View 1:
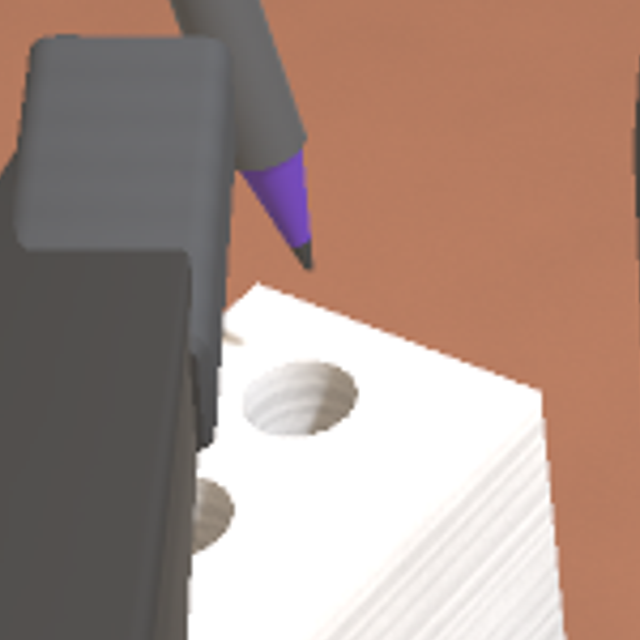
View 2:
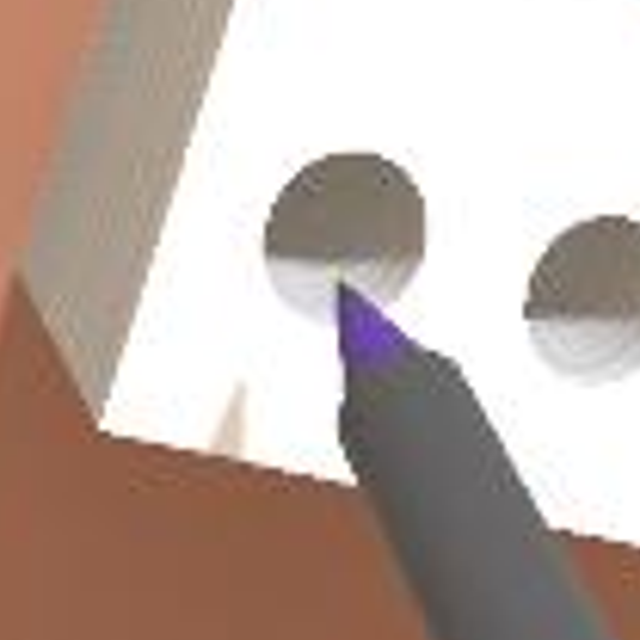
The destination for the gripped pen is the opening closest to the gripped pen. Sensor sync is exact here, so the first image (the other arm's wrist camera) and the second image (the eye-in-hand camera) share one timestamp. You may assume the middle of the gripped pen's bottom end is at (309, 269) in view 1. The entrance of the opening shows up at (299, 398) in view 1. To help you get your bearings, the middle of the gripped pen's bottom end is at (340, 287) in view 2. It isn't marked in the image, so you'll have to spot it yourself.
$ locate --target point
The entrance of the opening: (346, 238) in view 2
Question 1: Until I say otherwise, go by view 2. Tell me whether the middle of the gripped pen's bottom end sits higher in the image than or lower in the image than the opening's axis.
Higher

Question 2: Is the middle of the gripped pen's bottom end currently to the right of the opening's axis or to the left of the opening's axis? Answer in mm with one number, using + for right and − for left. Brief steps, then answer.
Leading end at (340, 287), opening at (346, 238)
Gap along the axis ≈ 12.0 mm
Pushed straight in, it lands at (287, 225)
Its miss has a component of 59.0 px left
Scale that way ≈ 15.72 px/mm
Offset = 59.0 / 15.72 = 3.8 mm
So: -3.8

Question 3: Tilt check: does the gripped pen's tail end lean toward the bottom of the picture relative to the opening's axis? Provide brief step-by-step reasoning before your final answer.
Leading end at (340, 287)
30 mm back along its center line: (503, 611)
If it were straight, that would be at (515, 489)
The difference has a component of 124.7 px toward the bottom of the picture
At about 22.22 px/mm, that's 124.7 / 22.22 = 5.6 mm
Its tail end leans asin(5.6 / 30) = 11° that way, so its leading end points toward the top of the picture
So: Yes
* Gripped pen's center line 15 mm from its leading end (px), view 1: (260, 130)
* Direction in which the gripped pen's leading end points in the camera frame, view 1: [0.26, 0.85, 0.45]
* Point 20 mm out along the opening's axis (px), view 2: (445, 346)
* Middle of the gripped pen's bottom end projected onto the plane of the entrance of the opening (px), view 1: (324, 373)
